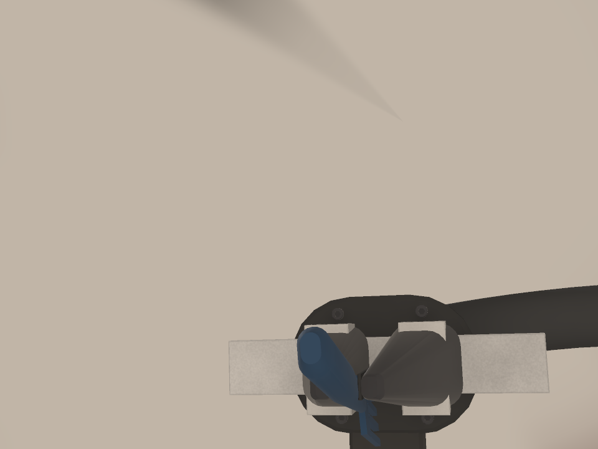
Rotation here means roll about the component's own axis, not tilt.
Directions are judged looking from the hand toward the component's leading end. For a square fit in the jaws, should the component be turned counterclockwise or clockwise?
counterclockwise
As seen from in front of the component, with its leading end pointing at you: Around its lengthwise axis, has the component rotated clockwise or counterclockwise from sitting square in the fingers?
counterclockwise
